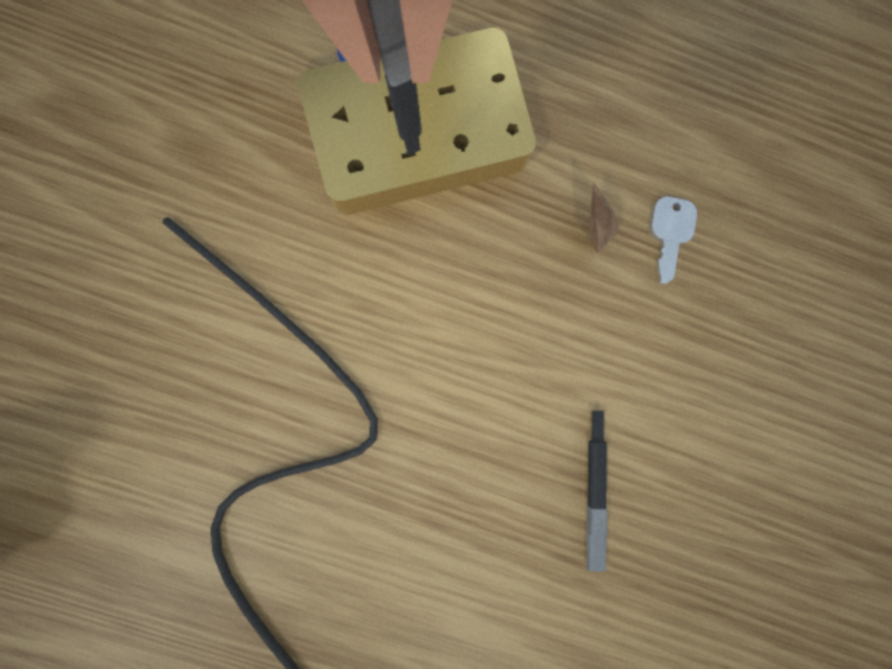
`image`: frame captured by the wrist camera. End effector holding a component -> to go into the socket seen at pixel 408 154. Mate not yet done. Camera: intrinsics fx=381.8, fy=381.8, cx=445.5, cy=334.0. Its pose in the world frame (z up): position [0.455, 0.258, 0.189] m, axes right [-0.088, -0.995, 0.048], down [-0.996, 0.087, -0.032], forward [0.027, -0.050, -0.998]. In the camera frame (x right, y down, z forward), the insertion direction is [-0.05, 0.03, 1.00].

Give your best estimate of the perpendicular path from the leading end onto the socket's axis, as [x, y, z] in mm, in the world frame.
[7.8, 2.0, 0.0]

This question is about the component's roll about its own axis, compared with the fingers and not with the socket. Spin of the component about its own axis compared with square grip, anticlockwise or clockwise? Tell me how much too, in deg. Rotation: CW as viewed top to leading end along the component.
25 degrees anticlockwise

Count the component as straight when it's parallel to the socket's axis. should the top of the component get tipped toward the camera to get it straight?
no

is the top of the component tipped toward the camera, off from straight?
yes

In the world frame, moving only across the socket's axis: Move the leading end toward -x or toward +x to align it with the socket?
+x

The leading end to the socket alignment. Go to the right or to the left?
Left

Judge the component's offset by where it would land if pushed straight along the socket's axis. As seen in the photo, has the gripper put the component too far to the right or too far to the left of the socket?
It has put it too far to the right.

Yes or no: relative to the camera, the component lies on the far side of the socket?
No

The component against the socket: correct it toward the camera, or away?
away

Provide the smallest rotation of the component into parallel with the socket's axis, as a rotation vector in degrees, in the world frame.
[3, 2, 0]

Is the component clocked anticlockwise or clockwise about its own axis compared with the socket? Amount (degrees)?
9 degrees anticlockwise

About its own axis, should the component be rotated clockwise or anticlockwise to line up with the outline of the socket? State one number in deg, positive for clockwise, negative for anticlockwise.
9

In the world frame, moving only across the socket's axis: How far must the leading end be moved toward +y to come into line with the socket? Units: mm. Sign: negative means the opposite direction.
2.0
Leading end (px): [413, 151]
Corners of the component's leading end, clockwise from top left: [406, 152], [419, 146], [420, 150], [408, 156]
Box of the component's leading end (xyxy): [406, 146, 420, 156]
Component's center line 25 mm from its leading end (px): [406, 110]
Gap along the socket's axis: 17.2 mm
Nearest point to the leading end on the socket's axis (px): [406, 130]
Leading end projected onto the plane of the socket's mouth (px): [415, 173]
